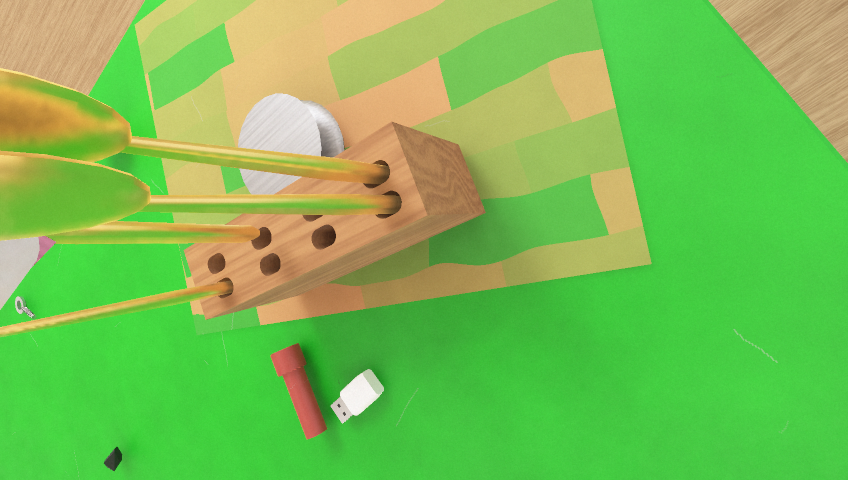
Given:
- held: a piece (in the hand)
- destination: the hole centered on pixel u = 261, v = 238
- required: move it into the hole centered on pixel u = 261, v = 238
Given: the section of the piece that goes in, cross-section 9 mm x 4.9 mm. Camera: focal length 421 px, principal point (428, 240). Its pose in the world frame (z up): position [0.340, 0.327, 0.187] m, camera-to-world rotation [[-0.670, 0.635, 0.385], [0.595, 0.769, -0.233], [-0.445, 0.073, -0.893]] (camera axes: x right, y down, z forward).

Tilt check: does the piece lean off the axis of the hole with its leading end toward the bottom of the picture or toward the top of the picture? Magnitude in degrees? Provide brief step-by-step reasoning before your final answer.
Leading end at (255, 234)
50 mm back along its center line: (114, 232)
If it were straight, that would be at (115, 244)
The difference has a component of 12.1 px toward the top of the picture
At about 3.47 px/mm, that's 12.1 / 3.47 = 3.5 mm
Its rear end leans asin(3.5 / 50) = 4° that way, so its leading end points toward the bottom of the picture
=> 4 degrees down

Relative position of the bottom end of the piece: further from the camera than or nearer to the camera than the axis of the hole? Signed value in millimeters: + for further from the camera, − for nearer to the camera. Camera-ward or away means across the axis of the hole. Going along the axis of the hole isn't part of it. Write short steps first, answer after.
Leading end at (255, 234), hole at (261, 238)
Gap along the axis ≈ 8.2 mm
Pushed straight in, it lands at (271, 233)
Its miss has a component of 10.8 px nearer to the camera
Scale that way ≈ 1.74 px/mm
Offset = 10.8 / 1.74 = 6.2 mm
=> -6.2

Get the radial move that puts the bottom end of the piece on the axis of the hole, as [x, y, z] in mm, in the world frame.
[6.1, -2.2, 0.0]

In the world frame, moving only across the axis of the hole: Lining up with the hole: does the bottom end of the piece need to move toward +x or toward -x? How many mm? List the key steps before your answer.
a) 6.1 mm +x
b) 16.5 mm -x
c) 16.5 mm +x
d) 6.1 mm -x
Move toward the bottom of the picture ≈ 1.9 mm, along [0.60, 0.80, 0.00]
Move further from the camera ≈ 6.2 mm, along [0.80, -0.60, 0.00]
x: 1.9 × 0.6 + 6.2 × 0.8 = 6.1 mm
=> a

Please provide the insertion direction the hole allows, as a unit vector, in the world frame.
[0.00, 0.00, -1.00]
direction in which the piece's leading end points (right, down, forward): [0.45, 0.00, 0.90]
